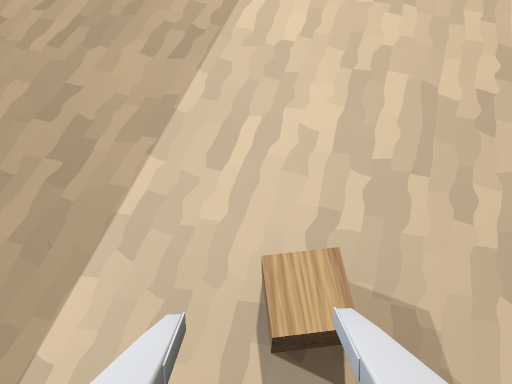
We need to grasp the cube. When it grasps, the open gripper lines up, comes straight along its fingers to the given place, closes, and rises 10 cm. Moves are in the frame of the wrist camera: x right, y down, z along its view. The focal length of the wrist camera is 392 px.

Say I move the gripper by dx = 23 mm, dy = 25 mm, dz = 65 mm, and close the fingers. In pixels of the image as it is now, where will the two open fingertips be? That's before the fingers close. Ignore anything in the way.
(256, 328) and (354, 324)

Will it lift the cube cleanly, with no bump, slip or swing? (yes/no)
yes
